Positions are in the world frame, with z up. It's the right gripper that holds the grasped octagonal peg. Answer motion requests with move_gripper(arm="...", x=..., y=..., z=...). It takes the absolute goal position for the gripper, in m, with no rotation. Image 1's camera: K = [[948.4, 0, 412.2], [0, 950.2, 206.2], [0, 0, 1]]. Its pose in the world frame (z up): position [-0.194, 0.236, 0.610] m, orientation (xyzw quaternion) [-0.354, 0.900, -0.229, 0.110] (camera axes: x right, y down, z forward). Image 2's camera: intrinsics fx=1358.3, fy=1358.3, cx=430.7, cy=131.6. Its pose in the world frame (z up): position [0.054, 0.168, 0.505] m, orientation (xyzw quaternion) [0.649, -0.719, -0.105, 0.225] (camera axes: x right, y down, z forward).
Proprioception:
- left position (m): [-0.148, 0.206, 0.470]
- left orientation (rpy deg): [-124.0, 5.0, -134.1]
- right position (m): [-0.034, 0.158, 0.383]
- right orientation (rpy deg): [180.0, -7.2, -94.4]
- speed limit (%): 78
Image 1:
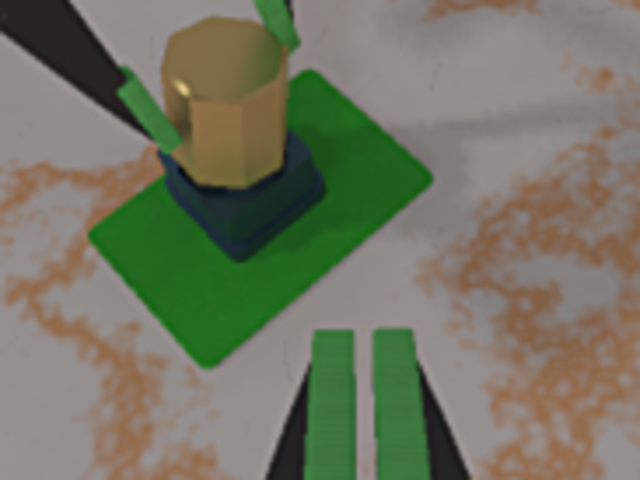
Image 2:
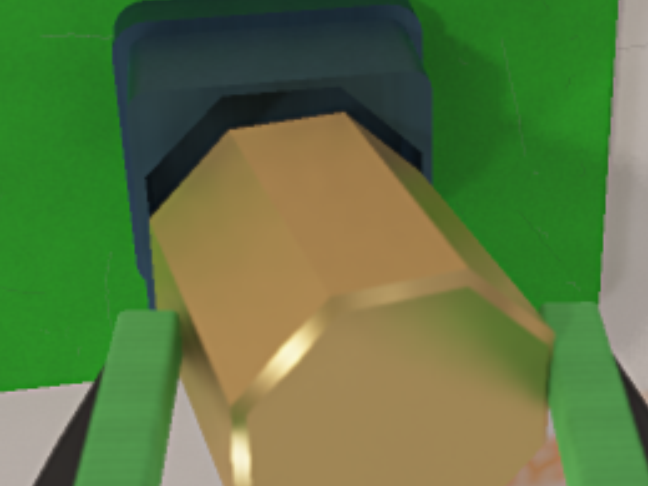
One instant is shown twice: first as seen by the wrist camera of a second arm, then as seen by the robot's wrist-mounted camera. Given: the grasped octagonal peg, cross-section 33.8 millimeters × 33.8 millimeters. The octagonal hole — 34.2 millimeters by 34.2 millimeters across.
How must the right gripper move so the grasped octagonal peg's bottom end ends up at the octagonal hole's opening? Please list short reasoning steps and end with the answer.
Now at [-0.034, 0.158, 0.383]
Move by [0.001, -0.001, -0.005]
x: -0.034 + 0.001 = -0.033
y: 0.158 - 0.001 = 0.157
z: 0.383 - 0.005 = 0.378
Answer: move_gripper(arm="right", x=-0.033, y=0.157, z=0.378)
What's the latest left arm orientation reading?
[-124.0, 5.0, -134.1]
